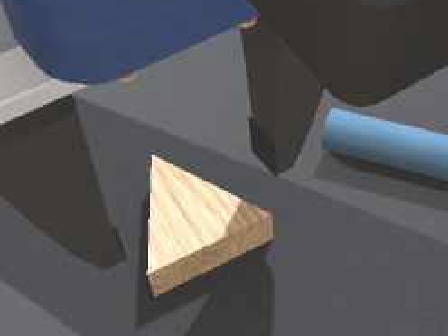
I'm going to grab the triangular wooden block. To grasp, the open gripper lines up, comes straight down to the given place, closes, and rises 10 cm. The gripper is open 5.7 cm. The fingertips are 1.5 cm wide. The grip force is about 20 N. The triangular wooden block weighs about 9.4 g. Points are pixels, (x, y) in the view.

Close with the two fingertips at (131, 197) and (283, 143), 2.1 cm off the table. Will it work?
No.
